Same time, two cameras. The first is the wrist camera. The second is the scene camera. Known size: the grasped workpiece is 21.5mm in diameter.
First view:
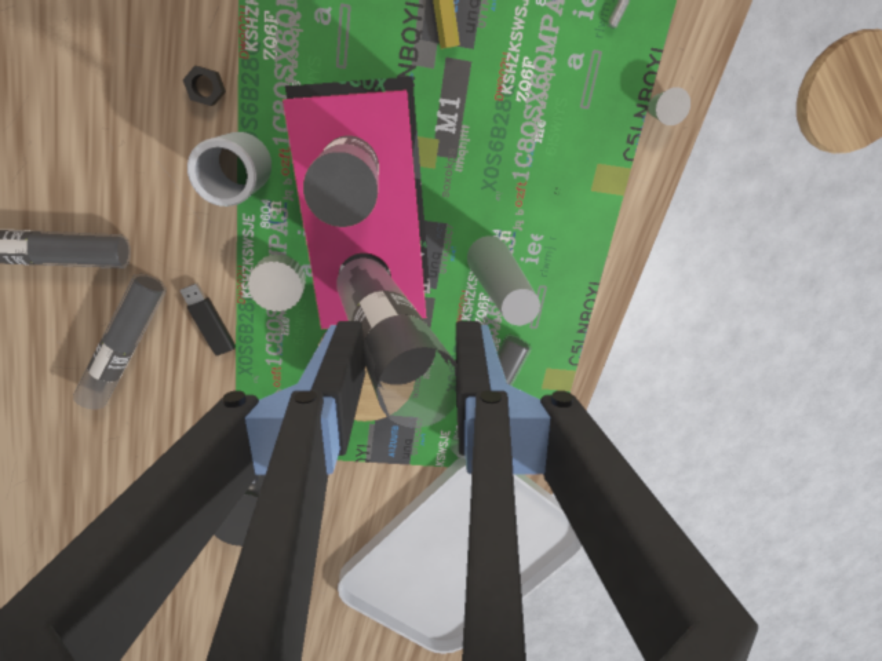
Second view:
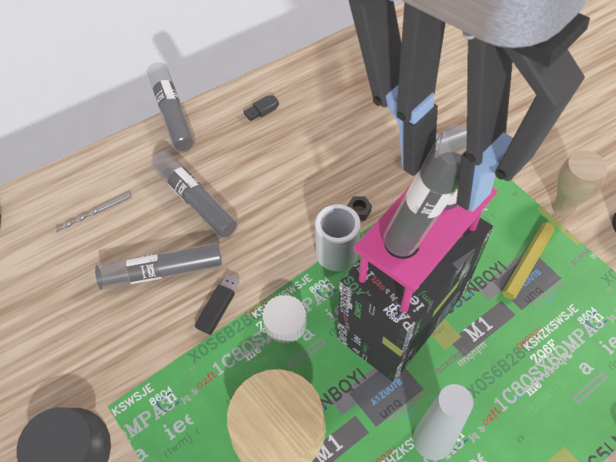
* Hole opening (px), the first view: (364, 278)
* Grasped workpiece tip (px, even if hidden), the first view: (362, 283)
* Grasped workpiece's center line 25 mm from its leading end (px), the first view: (372, 300)
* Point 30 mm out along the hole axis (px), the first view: (362, 303)
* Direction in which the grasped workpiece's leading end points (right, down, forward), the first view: [-0.27, -0.33, 0.91]
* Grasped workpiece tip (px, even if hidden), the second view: (400, 240)
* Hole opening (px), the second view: (401, 243)
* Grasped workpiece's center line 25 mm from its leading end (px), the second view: (411, 222)
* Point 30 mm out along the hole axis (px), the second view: (407, 217)
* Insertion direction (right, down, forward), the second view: [0.02, 0.51, 0.86]
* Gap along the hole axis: 3.2 mm
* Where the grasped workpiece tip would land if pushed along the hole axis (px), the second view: (399, 243)
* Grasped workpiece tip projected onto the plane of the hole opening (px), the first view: (363, 281)

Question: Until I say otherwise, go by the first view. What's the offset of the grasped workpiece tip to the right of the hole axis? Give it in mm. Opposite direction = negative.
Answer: -0.7

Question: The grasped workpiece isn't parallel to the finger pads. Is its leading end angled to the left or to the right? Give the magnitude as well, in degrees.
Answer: 15° left

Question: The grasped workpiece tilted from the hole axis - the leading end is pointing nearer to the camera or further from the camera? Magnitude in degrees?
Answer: 5° further

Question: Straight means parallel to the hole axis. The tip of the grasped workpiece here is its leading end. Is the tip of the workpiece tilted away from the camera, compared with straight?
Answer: Yes

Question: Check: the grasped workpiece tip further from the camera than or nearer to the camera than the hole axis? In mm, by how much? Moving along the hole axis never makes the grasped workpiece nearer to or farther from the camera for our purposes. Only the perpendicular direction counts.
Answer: 1.2 mm further
